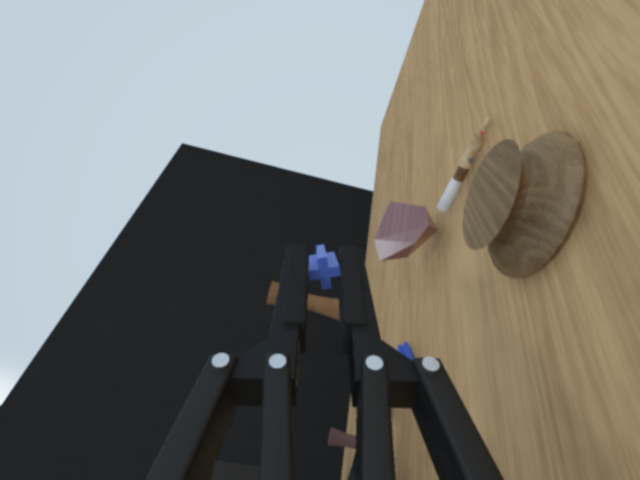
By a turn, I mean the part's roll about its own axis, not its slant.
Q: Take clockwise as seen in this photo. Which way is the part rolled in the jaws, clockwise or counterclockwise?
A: Counterclockwise
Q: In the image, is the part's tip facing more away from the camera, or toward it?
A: Away
